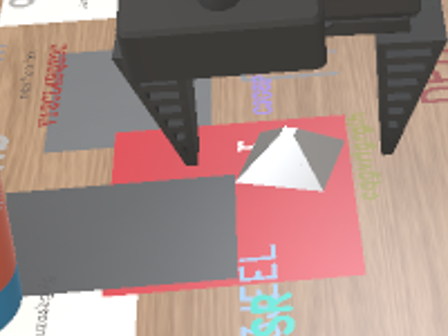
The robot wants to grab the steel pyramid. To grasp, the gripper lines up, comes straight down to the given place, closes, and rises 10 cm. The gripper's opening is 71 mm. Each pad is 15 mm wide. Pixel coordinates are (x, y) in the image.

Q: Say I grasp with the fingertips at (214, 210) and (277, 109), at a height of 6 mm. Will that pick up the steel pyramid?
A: No
